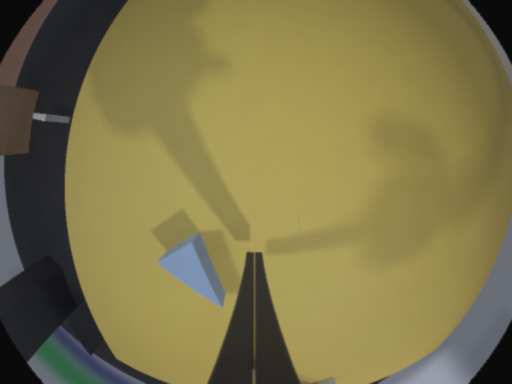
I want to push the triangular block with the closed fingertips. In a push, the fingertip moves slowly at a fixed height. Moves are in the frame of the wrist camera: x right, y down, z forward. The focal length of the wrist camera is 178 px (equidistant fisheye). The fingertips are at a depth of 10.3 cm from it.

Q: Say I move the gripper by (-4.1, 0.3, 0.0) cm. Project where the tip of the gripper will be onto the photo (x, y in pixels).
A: (190, 259)

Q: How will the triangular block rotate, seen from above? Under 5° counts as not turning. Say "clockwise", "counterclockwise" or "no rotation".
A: counterclockwise
